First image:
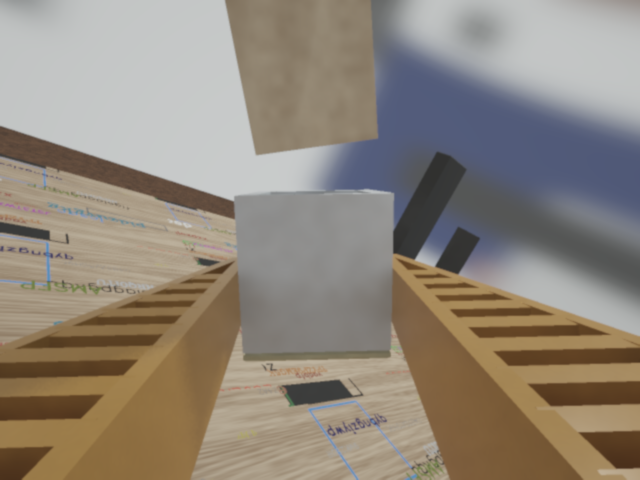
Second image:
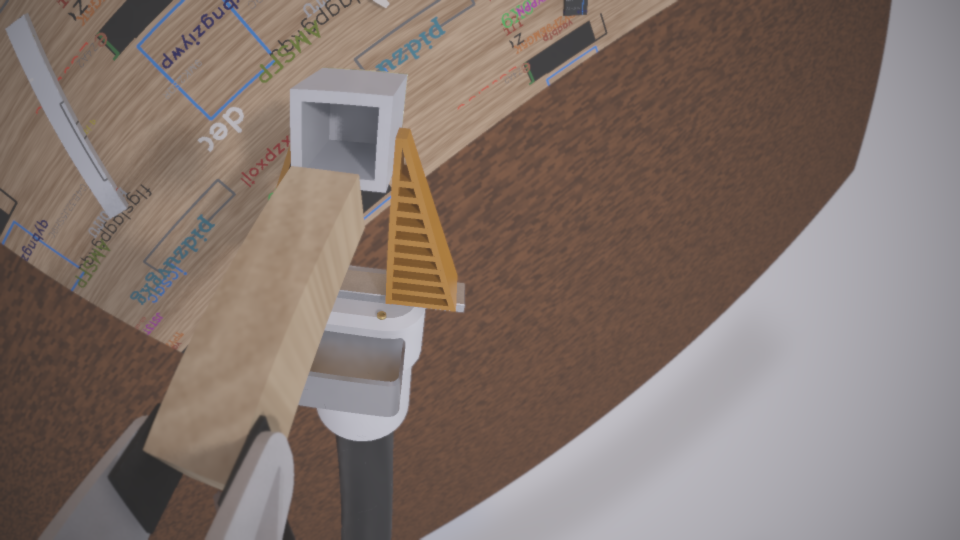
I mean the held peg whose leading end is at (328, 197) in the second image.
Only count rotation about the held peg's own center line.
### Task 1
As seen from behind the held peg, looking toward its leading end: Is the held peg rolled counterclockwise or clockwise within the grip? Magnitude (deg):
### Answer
Clockwise, 4 deg
